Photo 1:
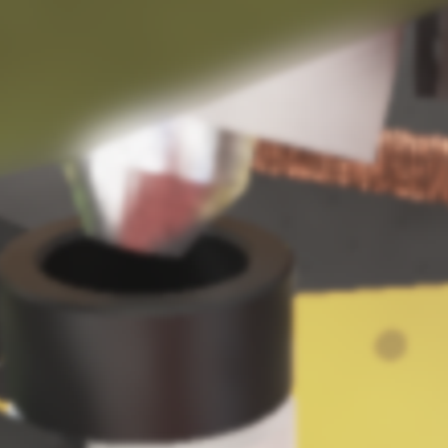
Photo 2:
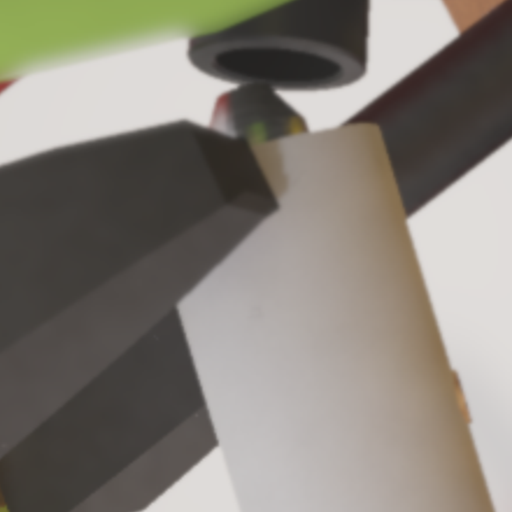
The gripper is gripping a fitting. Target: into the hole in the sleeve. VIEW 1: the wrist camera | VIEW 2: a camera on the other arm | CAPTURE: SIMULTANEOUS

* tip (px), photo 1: (134, 244)
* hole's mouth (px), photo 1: (146, 254)
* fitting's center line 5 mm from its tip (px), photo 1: (149, 170)
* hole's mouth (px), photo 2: (278, 68)
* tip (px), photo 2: (242, 91)
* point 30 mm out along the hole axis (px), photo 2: (264, 322)
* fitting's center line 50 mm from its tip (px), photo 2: (363, 489)
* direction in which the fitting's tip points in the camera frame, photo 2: [-0.29, -0.96, 0.00]
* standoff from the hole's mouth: 2 mm
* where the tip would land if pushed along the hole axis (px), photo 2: (243, 71)
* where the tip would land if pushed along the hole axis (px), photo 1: (135, 278)
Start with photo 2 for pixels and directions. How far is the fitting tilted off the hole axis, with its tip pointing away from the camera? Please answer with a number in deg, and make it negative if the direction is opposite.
-2
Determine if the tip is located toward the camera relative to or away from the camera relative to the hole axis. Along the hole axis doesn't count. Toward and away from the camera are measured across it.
away
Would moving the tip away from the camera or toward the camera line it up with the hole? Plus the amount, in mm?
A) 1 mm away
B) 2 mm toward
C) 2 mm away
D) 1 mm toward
B
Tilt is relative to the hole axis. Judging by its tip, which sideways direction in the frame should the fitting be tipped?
Right
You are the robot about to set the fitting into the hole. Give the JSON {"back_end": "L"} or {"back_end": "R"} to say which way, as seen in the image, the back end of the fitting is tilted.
{"back_end": "R"}
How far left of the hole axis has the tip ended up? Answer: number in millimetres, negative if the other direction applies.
4
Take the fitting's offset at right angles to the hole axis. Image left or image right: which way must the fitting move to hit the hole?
Image right
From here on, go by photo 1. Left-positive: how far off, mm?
1 mm
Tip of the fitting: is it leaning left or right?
Left.
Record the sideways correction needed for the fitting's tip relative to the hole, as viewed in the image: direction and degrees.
Right, 14°
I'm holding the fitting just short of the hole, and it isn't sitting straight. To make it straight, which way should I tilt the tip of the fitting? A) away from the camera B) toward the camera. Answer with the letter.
A
